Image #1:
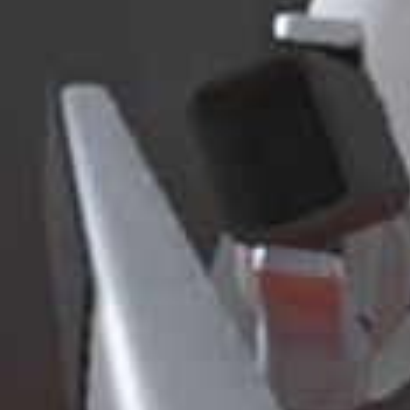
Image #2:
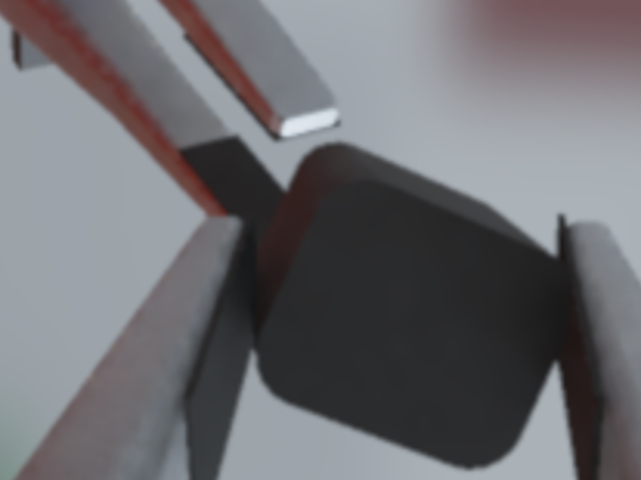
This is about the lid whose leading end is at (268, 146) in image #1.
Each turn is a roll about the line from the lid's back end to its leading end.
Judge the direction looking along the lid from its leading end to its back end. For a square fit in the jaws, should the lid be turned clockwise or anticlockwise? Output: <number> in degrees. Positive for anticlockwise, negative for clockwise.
-23.8
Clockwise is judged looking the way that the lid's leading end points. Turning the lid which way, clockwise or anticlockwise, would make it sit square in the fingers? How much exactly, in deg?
anticlockwise, 23.8°
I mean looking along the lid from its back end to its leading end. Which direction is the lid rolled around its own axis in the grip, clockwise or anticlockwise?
clockwise
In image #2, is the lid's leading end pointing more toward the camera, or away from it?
away
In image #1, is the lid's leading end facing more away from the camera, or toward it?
toward
